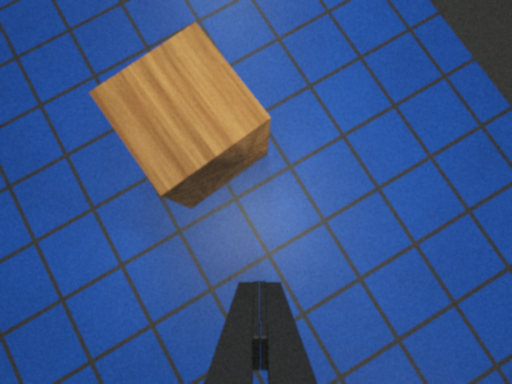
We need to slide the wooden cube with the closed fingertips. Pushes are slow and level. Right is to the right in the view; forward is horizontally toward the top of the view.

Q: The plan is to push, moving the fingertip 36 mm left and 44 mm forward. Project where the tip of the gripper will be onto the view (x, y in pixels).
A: (173, 185)

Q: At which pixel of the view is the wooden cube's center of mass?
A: (193, 128)

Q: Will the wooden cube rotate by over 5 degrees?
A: Yes.

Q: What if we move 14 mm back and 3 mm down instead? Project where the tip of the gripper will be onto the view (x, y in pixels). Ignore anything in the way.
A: (259, 330)
